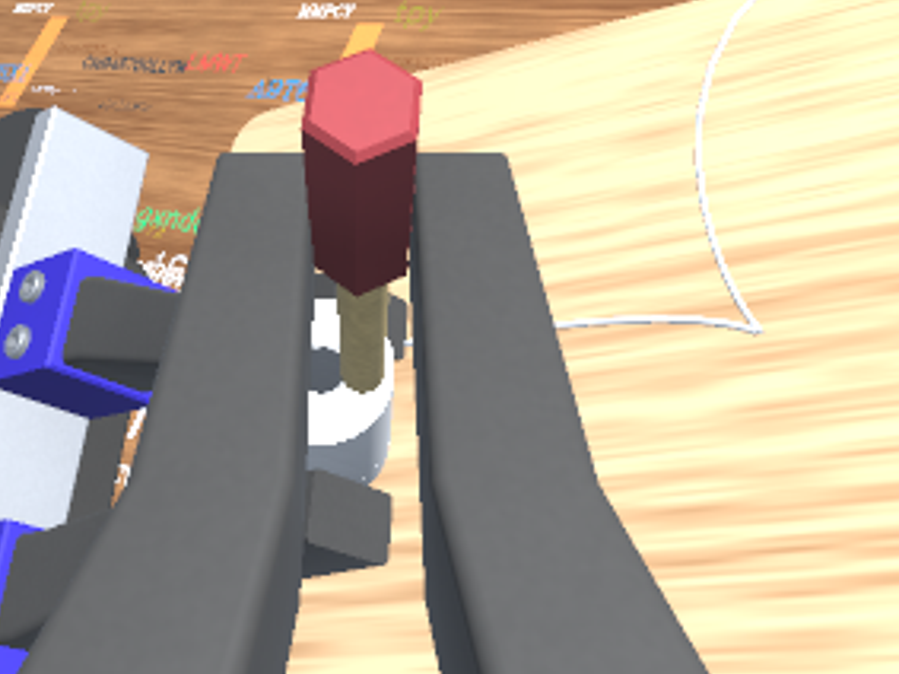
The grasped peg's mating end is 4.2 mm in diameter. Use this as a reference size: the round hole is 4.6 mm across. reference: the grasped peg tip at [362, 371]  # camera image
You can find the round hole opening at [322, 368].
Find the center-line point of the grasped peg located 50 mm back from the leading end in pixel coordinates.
[362, 112]

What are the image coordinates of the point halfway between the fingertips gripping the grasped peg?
[362, 215]

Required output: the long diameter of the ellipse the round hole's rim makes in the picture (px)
47 px

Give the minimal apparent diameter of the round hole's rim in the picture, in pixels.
46 px

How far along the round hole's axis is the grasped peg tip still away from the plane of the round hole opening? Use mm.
5.9 mm

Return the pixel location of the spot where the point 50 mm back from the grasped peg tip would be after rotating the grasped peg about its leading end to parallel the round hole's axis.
[362, 112]

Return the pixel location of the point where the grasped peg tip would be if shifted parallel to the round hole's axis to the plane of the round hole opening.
[362, 389]

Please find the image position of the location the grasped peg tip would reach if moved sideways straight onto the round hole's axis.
[320, 349]

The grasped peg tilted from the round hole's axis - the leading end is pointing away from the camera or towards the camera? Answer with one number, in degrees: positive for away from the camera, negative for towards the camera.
0

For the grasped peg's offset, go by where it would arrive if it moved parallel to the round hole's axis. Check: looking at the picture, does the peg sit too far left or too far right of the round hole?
Too far right

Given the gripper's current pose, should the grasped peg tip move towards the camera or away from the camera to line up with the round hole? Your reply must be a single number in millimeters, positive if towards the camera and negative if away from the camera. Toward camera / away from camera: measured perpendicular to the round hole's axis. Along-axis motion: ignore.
-2.3

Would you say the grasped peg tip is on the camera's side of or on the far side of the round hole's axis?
Camera's side
